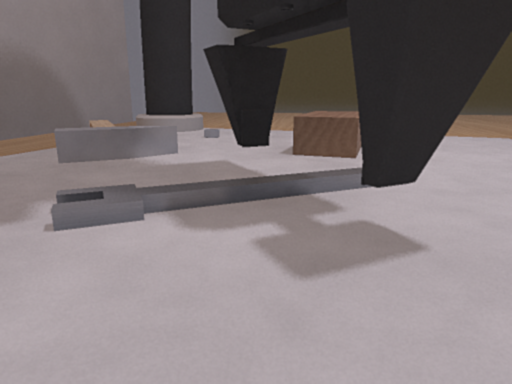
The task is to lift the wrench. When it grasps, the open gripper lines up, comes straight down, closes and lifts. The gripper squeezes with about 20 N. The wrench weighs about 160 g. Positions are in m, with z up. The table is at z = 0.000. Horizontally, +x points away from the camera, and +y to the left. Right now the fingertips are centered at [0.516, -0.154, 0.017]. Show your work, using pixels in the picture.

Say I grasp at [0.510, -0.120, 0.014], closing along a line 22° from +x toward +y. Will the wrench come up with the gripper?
Open fingertips: [202, 153] and [278, 196]
Their height above the table: 0.014 m
Way in: clear.
Between the pads: nothing. They close 0.006 m short of it.
Answer: No
